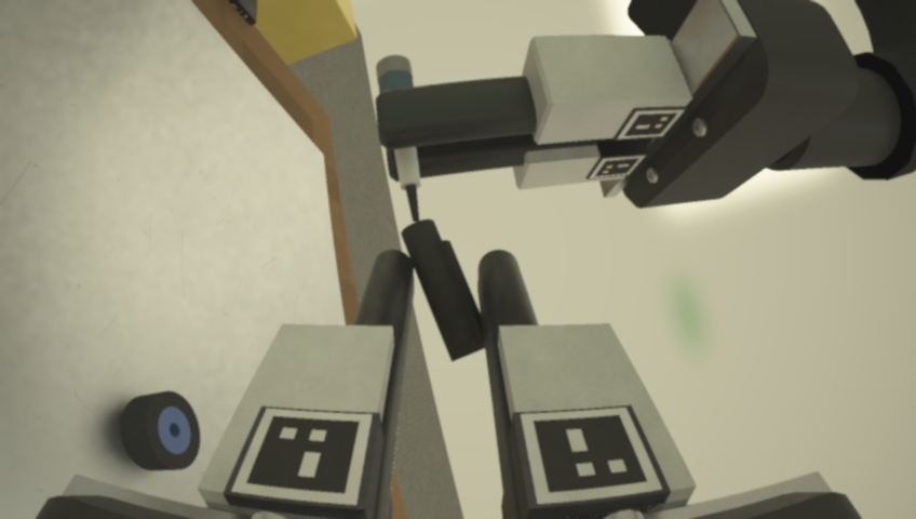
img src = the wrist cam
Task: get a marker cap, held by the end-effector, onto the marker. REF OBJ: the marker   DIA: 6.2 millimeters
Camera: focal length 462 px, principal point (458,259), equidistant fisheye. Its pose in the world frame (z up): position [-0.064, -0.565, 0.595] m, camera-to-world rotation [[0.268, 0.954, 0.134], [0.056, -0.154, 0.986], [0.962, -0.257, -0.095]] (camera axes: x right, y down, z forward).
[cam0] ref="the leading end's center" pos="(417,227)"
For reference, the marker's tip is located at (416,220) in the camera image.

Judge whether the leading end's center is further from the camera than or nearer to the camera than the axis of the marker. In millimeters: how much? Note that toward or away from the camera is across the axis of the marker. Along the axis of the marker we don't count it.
1.5 mm further
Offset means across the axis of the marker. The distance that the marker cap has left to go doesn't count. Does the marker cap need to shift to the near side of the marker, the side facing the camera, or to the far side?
near
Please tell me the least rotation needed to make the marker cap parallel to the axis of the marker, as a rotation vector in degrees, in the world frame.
[4, 11, -2]
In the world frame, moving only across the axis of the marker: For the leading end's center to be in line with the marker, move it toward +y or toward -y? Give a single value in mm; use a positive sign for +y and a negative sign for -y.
-1.3
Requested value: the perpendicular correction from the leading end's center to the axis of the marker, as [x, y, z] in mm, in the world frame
[-0.5, -1.3, 0.3]
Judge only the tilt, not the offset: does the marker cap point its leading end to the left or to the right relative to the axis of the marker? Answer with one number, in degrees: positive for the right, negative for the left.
-12
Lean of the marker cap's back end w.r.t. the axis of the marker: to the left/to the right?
Right
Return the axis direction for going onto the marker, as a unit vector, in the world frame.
[-0.93, 0.36, 0.06]
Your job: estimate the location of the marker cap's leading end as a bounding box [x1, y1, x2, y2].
[400, 218, 433, 235]
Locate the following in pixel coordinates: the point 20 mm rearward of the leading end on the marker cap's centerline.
(445,296)
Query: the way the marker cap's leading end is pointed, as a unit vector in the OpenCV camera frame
[-0.38, -0.90, 0.21]
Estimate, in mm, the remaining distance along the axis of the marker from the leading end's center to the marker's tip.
1.4 mm
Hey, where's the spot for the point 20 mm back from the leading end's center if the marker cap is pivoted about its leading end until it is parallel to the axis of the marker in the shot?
(429,300)
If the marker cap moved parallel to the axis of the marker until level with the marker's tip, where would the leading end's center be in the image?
(416,222)
